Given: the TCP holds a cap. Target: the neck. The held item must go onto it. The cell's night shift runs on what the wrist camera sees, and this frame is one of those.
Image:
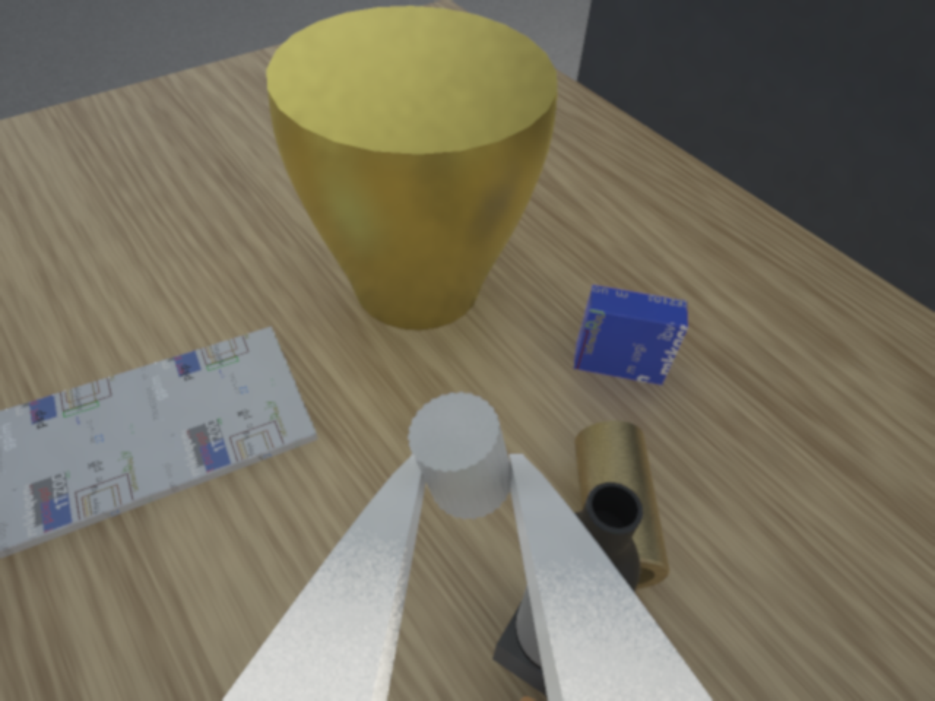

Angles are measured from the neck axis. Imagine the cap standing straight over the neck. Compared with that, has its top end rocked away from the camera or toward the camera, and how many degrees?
Toward the camera, 4 degrees.
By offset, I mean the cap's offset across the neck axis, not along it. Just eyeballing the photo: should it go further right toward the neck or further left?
It should go further right.
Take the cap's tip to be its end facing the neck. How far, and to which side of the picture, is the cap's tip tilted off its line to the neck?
12° to the right
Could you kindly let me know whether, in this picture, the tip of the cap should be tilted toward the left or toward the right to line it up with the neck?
The tip should be tilted toward the left.
